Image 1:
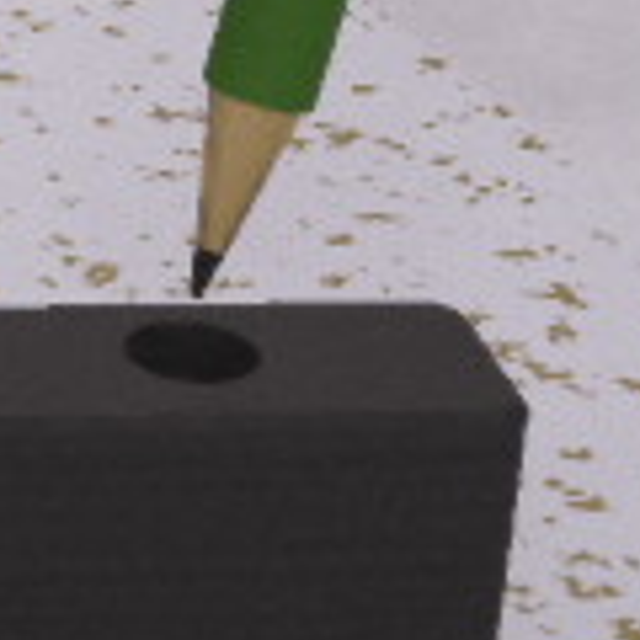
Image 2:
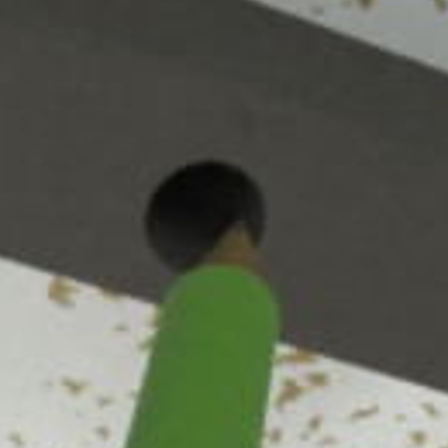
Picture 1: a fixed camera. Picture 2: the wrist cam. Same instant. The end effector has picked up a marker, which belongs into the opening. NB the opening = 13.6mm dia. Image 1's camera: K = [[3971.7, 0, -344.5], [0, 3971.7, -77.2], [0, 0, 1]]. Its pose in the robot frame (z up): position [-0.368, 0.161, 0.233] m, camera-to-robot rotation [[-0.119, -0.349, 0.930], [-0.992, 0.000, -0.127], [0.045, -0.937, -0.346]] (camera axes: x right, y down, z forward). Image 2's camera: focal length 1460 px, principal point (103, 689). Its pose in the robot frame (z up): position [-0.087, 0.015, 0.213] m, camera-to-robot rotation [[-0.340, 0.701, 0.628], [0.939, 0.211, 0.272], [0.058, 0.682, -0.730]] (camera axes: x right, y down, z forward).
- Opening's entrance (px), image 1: (191, 351)
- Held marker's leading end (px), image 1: (195, 296)
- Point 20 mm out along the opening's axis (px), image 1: (210, 165)
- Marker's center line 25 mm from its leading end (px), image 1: (269, 56)
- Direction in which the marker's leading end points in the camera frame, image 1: [-0.24, 0.94, 0.26]
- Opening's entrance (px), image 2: (205, 220)
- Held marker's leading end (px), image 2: (240, 223)
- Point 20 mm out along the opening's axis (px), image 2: (227, 309)
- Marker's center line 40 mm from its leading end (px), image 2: (198, 425)
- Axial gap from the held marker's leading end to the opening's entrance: 8.0 mm
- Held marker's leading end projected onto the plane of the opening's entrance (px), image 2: (231, 190)
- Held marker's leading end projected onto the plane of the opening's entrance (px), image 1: (188, 370)
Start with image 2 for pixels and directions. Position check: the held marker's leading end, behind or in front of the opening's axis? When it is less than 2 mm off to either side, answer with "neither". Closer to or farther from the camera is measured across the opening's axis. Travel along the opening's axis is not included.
In front
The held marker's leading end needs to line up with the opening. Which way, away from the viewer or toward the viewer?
Away
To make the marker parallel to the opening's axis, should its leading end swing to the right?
No
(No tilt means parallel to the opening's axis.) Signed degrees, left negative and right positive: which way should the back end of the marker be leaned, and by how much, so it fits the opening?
+12°
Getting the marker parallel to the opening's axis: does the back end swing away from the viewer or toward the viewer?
Away
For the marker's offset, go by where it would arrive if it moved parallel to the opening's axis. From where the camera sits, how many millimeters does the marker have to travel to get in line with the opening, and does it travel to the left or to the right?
3.5 mm, to the left
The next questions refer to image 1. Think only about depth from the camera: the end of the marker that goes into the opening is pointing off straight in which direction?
Toward the camera
